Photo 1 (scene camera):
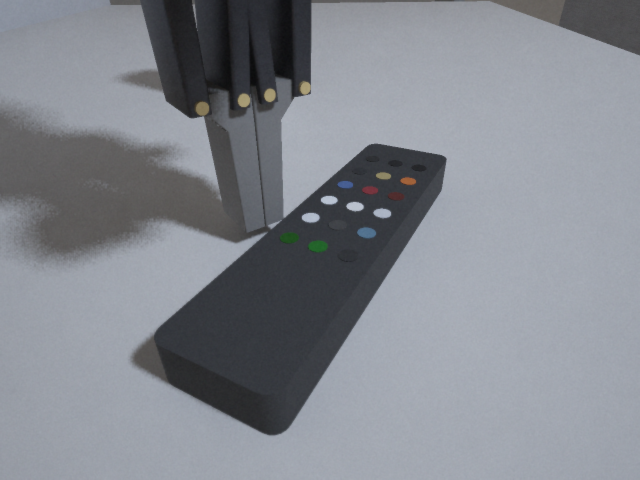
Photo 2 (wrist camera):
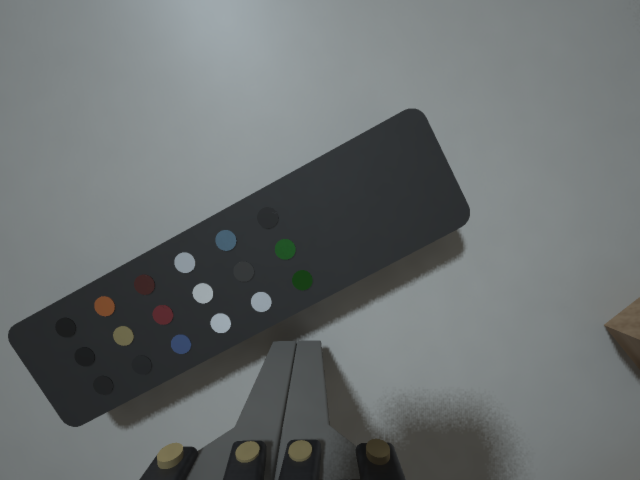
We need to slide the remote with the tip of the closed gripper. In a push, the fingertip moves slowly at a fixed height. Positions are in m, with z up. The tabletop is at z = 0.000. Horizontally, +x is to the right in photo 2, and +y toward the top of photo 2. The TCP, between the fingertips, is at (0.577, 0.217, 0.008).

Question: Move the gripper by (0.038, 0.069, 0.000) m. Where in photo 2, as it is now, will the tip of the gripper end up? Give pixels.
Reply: (403, 186)

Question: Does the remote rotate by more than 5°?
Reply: Yes.

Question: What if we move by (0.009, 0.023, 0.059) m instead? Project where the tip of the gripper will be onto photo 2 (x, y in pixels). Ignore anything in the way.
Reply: (325, 427)

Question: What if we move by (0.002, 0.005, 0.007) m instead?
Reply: (302, 366)

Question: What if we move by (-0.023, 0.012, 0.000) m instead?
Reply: (235, 338)

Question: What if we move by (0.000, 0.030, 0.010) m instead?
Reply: (294, 300)
